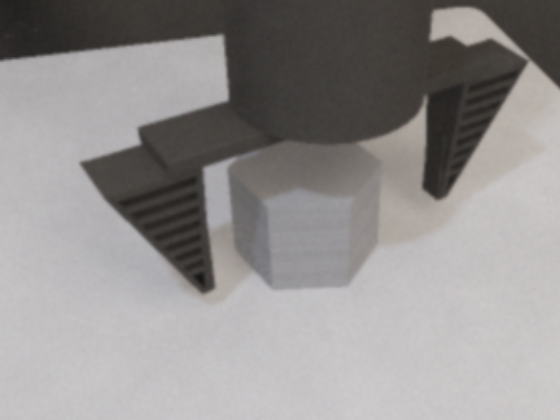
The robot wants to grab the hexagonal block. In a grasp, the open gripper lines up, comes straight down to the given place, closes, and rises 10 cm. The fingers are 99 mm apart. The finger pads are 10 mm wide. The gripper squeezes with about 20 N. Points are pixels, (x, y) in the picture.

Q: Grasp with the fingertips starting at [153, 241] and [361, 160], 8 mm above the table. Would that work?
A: No
